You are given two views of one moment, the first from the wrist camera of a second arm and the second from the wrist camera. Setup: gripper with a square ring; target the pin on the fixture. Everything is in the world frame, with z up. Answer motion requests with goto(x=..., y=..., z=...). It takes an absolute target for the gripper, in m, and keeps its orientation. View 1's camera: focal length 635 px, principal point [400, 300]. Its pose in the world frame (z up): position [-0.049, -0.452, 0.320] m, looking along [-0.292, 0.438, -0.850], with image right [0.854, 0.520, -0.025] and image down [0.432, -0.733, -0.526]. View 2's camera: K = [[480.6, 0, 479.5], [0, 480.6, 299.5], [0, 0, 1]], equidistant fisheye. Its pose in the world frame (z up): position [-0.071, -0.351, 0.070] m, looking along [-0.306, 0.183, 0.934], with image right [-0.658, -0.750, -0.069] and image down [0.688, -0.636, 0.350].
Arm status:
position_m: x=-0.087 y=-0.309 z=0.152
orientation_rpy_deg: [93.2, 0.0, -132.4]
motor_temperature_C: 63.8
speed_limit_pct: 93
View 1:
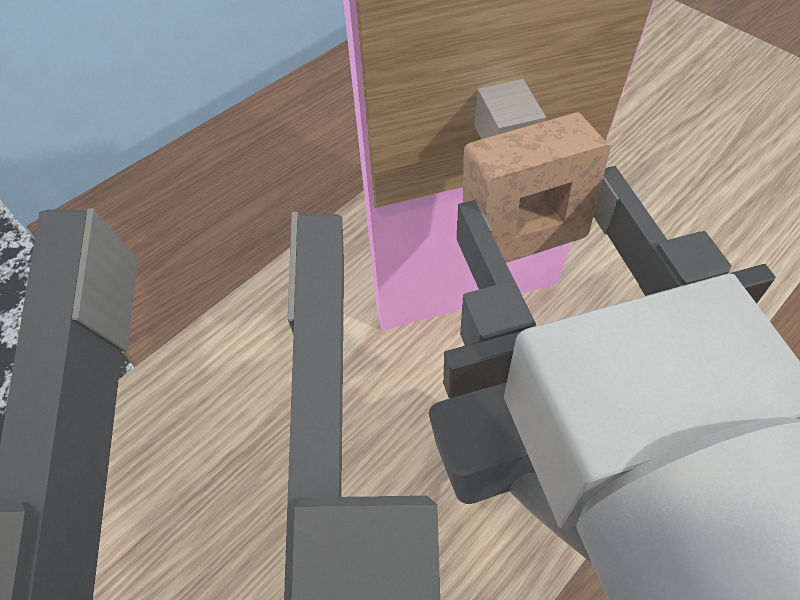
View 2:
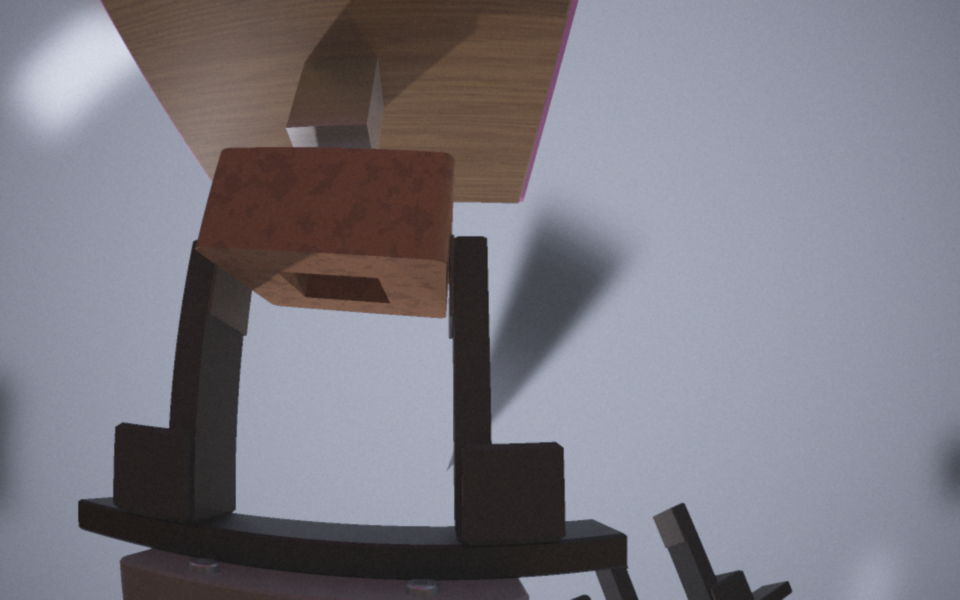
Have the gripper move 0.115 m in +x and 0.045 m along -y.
goto(x=0.028, y=-0.354, z=0.152)
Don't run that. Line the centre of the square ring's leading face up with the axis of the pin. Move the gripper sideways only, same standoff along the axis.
goto(x=-0.083, y=-0.305, z=0.154)
